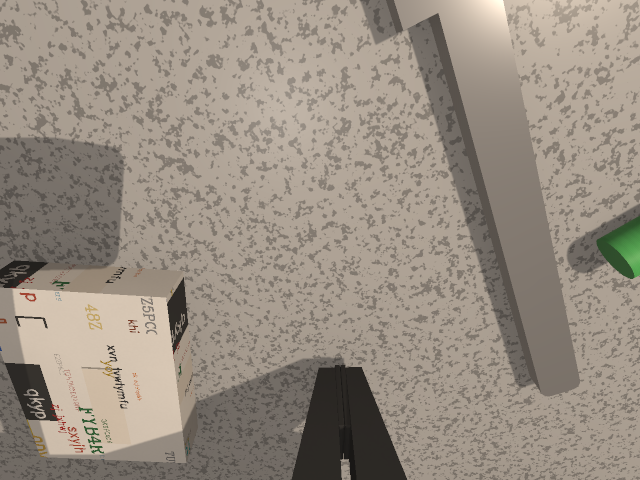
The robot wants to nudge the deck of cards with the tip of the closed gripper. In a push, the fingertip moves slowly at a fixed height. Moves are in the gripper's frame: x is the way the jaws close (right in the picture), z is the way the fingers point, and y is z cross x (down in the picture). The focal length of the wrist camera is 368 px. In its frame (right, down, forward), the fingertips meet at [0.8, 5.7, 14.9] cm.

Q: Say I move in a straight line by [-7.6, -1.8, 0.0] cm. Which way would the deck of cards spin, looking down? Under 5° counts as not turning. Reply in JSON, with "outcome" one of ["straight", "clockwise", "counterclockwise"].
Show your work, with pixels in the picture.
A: The push goes from [339, 380] to [142, 346].
In the picture, it goes mostly left.
The center of mass is at [107, 370].
The push's line passes above the center of mass.
Pushing left, above the center of mass, turns it counterclockwise.
Answer: {"outcome": "counterclockwise"}
